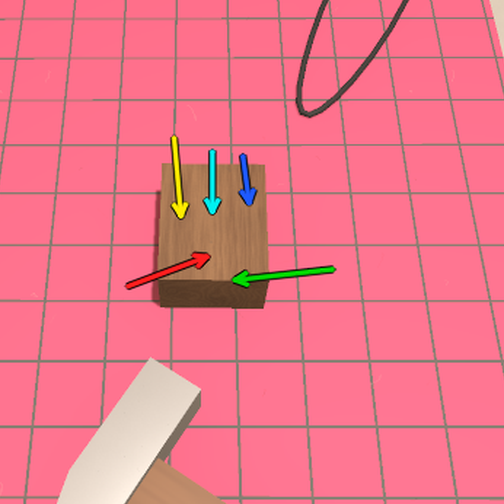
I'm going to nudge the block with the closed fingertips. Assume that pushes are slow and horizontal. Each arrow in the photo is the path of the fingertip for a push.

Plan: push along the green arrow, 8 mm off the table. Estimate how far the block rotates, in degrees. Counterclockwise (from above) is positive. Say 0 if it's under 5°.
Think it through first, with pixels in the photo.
The push goes from (332, 269) to (235, 280).
In the photo, it goes mostly left.
The center of mass is at (212, 236). Projected to the push's height, it's at (212, 243).
The push's line passes below the center of mass.
Pushing left, below the center of mass, turns it clockwise.
Answer: -33
